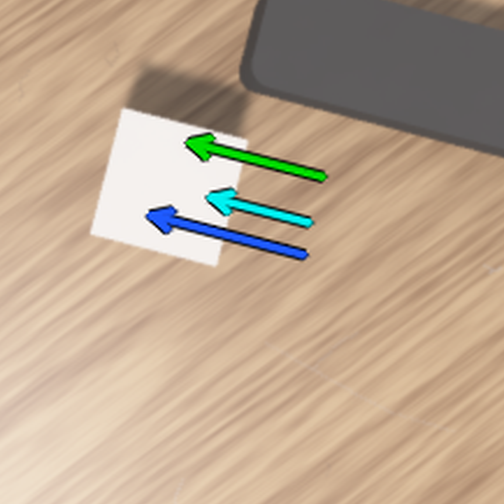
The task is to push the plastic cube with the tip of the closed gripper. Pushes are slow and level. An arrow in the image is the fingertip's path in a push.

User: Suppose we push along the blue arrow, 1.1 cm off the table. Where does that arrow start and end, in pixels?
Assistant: From [303, 254] to [151, 215]

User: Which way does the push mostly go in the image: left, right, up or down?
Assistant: left

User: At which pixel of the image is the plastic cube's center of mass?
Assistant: [165, 184]

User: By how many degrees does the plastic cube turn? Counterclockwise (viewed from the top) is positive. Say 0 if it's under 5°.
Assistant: -39
